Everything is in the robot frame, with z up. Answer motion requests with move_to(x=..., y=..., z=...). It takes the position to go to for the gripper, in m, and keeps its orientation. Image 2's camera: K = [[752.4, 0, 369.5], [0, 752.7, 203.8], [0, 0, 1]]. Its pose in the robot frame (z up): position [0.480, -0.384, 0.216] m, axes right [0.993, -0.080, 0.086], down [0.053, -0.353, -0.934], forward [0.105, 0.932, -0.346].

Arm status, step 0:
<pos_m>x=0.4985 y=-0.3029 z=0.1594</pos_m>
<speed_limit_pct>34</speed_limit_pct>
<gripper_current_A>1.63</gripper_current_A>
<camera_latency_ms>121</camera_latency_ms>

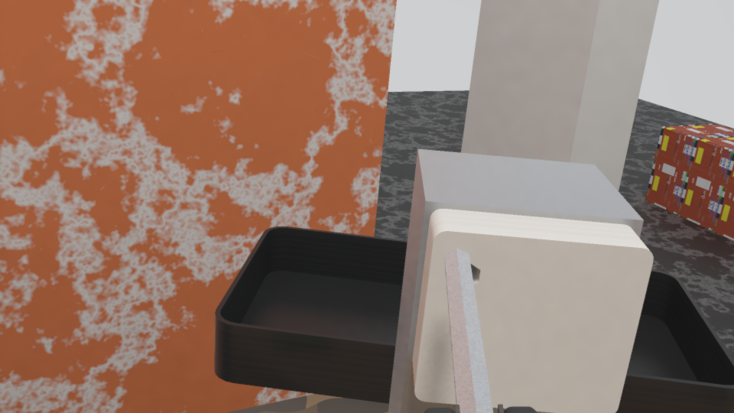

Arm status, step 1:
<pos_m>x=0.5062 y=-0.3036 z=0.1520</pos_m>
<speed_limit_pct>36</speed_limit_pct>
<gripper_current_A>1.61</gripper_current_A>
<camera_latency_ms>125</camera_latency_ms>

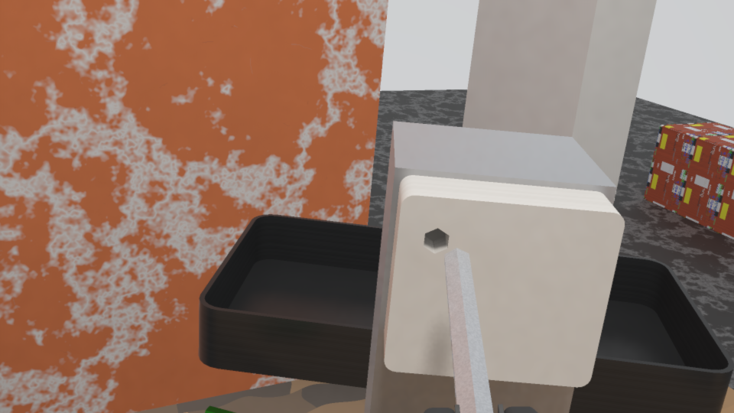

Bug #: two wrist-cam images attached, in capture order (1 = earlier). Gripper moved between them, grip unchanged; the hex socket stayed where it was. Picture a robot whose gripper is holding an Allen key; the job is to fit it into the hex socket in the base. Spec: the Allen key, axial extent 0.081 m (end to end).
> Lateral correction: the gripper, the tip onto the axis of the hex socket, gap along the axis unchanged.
move_to(x=0.5026, y=-0.3032, z=0.1520)
